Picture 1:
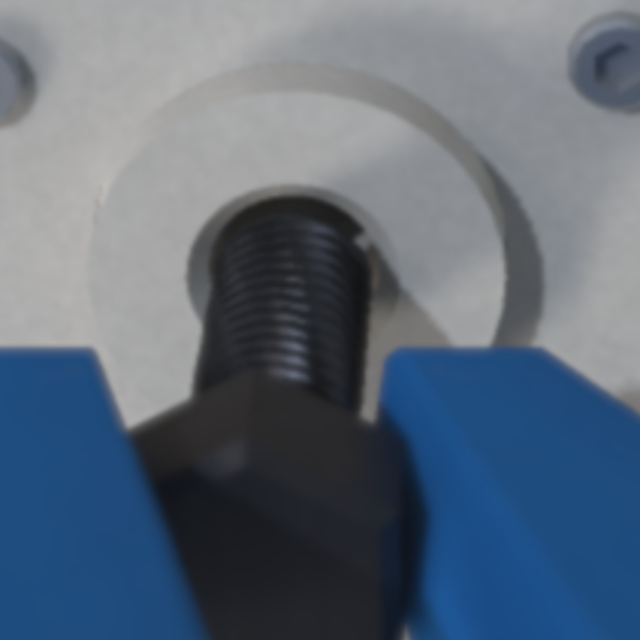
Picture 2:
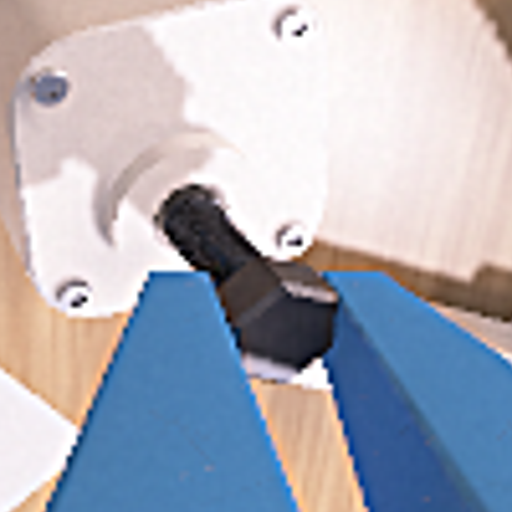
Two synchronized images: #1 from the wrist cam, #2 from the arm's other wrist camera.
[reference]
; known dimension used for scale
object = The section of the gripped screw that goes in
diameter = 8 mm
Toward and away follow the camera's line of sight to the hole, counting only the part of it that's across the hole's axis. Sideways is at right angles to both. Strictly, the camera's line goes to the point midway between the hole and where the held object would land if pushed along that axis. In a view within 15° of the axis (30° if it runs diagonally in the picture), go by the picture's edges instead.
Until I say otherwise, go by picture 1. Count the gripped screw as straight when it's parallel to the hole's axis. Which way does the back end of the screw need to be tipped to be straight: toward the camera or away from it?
The back end needs to be tipped toward the camera.
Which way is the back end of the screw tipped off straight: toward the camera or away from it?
The back end is tipped away from the camera.
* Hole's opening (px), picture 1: (292, 279)
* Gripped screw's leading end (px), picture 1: (292, 279)
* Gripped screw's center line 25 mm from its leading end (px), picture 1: (254, 558)
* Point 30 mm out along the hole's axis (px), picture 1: (257, 596)
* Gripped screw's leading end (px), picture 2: (191, 219)
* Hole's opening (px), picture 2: (190, 217)
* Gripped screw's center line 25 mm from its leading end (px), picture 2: (278, 326)
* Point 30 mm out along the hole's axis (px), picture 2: (293, 360)
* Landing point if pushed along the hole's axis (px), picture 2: (190, 218)
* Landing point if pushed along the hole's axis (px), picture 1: (292, 277)
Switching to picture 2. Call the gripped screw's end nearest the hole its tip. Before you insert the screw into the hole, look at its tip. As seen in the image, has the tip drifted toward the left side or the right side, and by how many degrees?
The left side, 2 degrees
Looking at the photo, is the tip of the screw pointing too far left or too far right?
It's pointing too far left.
